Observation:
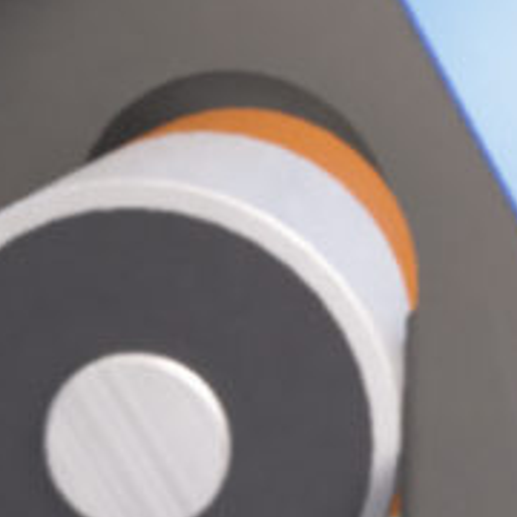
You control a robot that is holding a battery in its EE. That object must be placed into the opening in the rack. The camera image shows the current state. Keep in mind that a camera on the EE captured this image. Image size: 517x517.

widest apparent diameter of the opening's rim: 330 px
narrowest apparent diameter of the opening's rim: 319 px
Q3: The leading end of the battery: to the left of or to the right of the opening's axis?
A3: right
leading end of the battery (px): (244, 283)
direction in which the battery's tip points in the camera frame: [0.00, -0.24, 0.97]
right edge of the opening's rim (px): (395, 235)
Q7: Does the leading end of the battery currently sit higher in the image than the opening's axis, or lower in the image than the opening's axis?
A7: lower
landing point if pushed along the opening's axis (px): (260, 257)
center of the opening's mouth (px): (232, 235)
